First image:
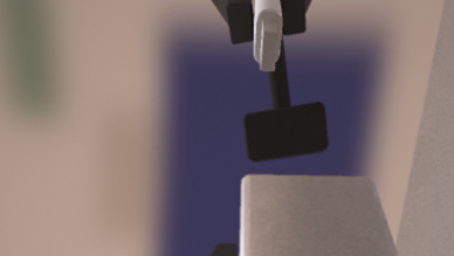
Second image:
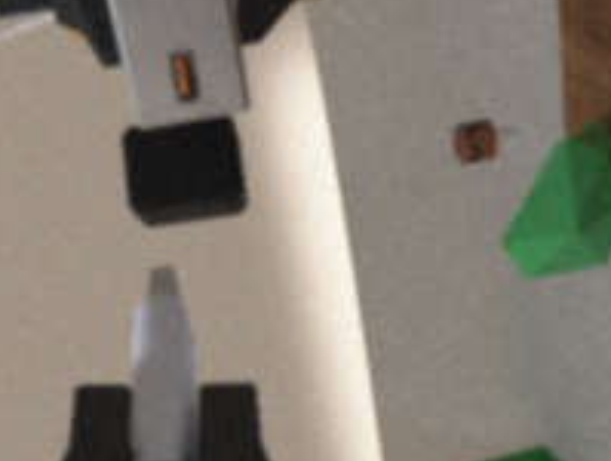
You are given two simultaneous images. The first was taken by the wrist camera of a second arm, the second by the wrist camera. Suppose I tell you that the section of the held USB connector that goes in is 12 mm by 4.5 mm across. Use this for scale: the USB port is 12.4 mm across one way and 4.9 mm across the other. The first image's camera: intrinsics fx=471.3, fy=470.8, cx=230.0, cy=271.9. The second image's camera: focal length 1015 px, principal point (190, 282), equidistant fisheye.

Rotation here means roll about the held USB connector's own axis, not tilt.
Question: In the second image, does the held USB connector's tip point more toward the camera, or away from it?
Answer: Away
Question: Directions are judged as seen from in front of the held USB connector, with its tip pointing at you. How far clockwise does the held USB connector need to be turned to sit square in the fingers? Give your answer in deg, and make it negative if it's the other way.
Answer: -11
